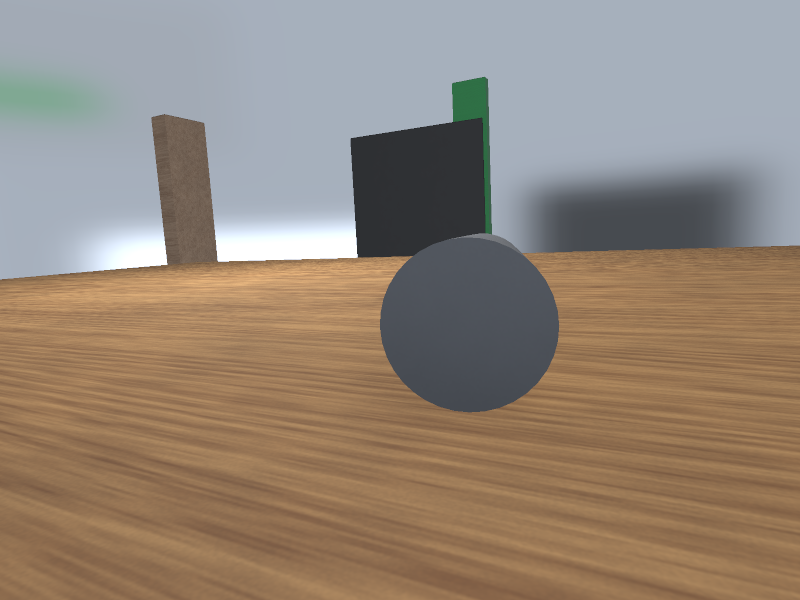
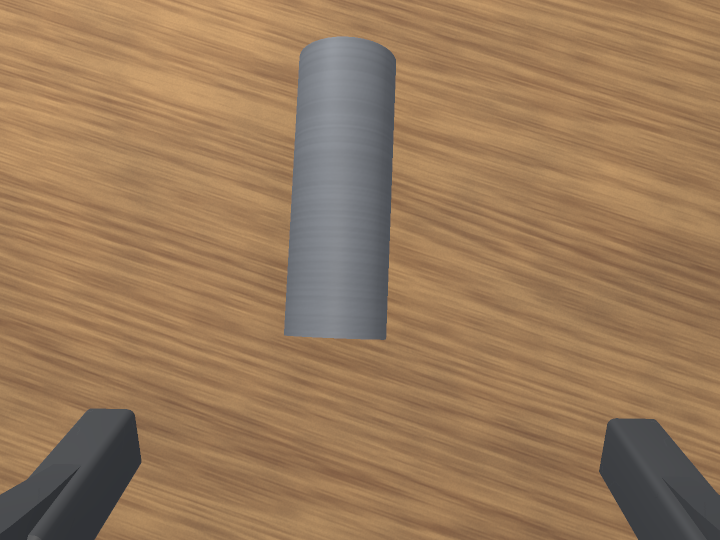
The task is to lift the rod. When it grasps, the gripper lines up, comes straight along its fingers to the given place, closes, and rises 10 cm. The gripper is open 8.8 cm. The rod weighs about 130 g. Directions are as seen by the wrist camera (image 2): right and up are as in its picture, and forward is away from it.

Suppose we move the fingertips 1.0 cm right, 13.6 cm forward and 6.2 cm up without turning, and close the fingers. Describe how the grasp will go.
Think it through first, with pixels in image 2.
Open fingertips: (285, 200) and (487, 202)
Their height above the table: 0.7 cm
Way in: clear.
The fingers overlap it by 4.0 cm from their tips.
Width at the pads: 4.0 cm
Once gripped, the pads press on it head-on.
Weight: about 130 g
Center of mass: (341, 195)
The pads can hold that.
Answer: It's held firmly, and lifts cleanly.

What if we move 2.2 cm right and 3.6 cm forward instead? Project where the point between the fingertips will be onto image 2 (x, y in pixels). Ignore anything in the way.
(454, 398)

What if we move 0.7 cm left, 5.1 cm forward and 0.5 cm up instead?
(342, 366)

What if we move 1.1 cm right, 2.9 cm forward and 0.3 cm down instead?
(414, 415)

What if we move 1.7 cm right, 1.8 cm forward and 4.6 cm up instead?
(443, 211)

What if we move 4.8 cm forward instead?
(366, 388)

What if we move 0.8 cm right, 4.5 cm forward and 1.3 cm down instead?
(396, 437)

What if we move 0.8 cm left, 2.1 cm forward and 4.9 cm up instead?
(331, 200)
